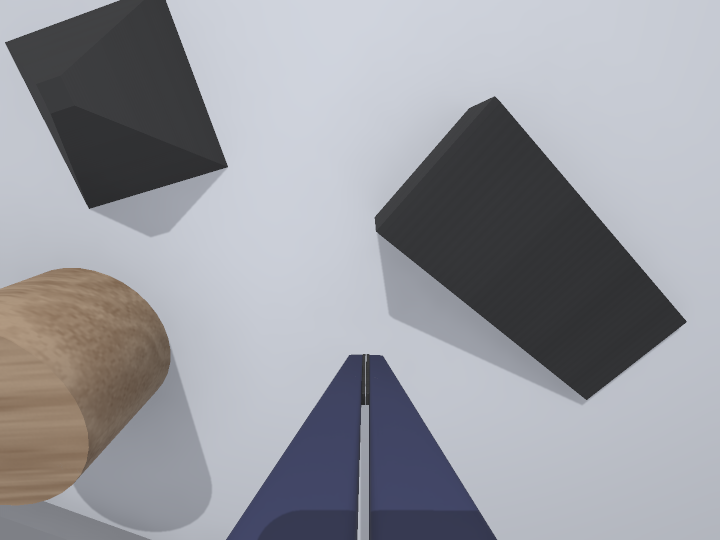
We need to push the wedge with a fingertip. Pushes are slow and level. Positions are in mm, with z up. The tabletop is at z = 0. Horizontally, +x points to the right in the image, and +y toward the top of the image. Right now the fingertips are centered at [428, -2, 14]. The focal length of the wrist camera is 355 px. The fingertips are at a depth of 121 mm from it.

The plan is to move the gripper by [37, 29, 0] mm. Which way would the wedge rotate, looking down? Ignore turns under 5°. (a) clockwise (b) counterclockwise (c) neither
c

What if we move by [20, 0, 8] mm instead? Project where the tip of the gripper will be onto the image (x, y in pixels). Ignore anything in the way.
[428, 373]
